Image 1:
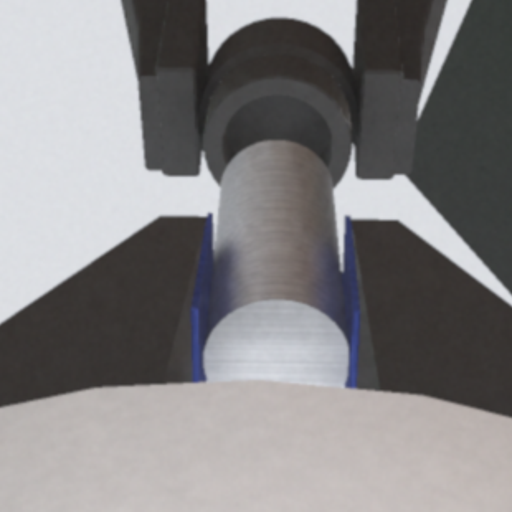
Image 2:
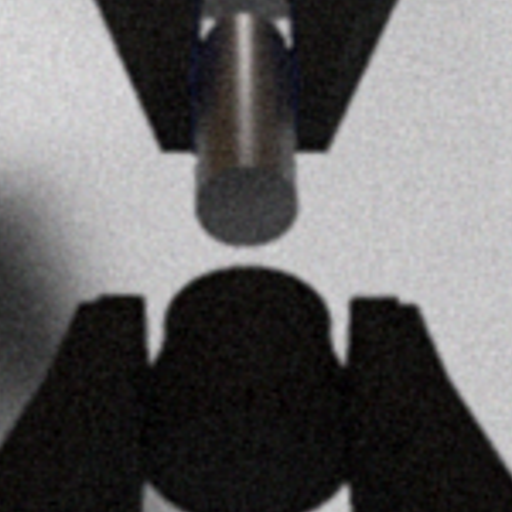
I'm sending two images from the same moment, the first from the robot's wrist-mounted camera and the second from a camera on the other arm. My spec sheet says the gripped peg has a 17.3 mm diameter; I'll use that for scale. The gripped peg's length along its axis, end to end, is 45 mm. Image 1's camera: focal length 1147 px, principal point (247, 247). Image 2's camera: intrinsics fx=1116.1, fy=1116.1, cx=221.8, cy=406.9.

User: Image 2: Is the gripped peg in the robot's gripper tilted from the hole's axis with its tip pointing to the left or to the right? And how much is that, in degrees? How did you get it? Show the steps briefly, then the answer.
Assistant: Tip at (246, 208)
30 mm back along its center line: (244, 102)
If it were straight, that would be at (247, 103)
The difference has a component of 2.9 px to the left
At about 5.5 px/mm, that's 2.9 / 5.5 = 0.5 mm
Its back end leans asin(0.5 / 30) = 1° that way, so its tip points to the right
Answer: right, 1°
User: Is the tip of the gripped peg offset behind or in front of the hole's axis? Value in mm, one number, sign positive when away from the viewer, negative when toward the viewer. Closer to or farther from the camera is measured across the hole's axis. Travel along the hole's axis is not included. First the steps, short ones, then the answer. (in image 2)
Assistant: Image 2: tip at (246, 208), hole at (247, 326)
Image 1: tip at (276, 192), hole at (277, 147)
Let g be the gap along the axis, d the offset away from image 2's camera, and s the offset to the right in image 2
s ≈ -0.3 mm
In image 2 it looks 19.3 mm out along the axis: 0.71 g - 0.71 d = 19.3
In image 1 it looks 6.8 mm out along the axis: 0.41 g + 0.91 d + 0.02 s = 6.8
Solving: g = 23.9 mm, d = -3.3 mm
Answer: -3.3
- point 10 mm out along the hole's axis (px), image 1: (276, 172)
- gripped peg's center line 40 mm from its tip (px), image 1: (276, 336)
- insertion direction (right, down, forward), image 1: [0.04, -0.49, 0.87]
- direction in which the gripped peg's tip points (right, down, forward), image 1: [0.02, -0.48, 0.88]
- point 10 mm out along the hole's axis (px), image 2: (247, 281)
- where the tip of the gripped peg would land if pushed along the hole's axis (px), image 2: (245, 310)
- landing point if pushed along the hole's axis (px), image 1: (279, 129)
